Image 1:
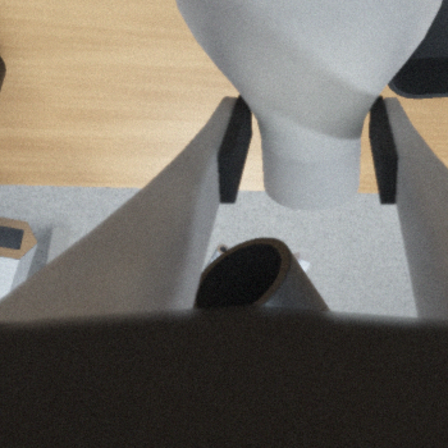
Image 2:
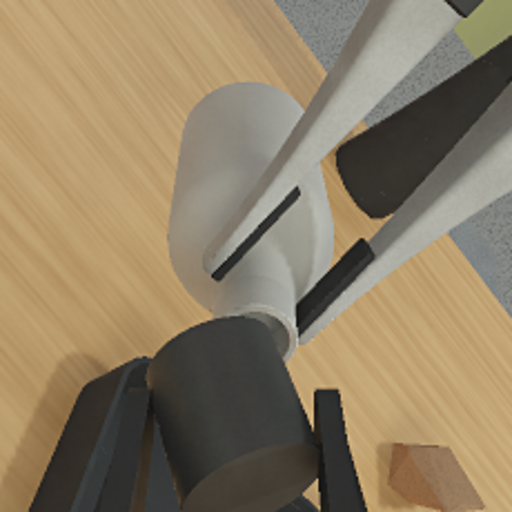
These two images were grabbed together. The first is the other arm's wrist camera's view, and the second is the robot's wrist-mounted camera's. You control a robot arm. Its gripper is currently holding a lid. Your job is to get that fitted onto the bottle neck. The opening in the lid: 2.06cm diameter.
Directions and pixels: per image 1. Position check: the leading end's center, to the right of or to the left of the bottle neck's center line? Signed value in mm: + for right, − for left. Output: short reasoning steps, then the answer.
Leading end at [238, 279], bottle neck at [311, 183]
Gap along the axis ≈ 21.9 mm
Pushed straight on, it lands at [230, 194]
Its miss has a component of 81.3 px left
Scale that way ≈ 5.08 px/mm
Offset = 81.3 / 5.08 = 16.0 mm
=> -16.0
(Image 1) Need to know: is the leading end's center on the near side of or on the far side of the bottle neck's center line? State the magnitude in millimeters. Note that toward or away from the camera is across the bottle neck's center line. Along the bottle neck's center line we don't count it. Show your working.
Image 1: leading end at [238, 279], bottle neck at [311, 183]
Image 2: leading end at [210, 358], bottle neck at [254, 341]
Let g be the gap along the axis, d the offset away from image 1's camera, and s the offset to the right in image 1
s ≈ -16.0 mm
In image 1 it looks 20.0 mm out along the axis: 0.82 g - 0.57 d - 0.04 s = 20.0
In image 2 it looks 2.8 mm out along the axis: 0.62 g + 0.5 d + 0.6 s = 2.8
Solving: g = 21.9 mm, d = -2.4 mm
=> 2.4 mm to the near side
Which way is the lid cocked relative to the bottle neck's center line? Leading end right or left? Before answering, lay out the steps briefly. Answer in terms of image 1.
Leading end at [238, 279]
10 mm back along its center line: [260, 309]
If it were straight, that would be at [241, 313]
The difference has a component of 19.9 px right
At about 4.58 px/mm, that's 19.9 / 4.58 = 4.3 mm
Its back end leans asin(4.3 / 10) = 25° that way, so its leading end points left
=> left
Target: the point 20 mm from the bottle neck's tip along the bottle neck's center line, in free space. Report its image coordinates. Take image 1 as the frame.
[312, 260]
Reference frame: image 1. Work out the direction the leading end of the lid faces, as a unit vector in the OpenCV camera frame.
[-0.44, -0.76, -0.48]
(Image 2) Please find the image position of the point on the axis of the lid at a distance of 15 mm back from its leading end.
[235, 431]
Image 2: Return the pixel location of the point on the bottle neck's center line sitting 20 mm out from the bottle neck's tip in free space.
[257, 407]
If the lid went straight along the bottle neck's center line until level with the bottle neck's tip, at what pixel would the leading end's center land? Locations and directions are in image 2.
[213, 290]
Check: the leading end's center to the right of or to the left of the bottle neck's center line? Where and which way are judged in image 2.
left
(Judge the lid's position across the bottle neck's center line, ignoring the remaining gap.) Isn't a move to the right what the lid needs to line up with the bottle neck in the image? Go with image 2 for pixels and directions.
Yes
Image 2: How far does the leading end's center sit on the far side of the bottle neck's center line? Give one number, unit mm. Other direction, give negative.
-13.5
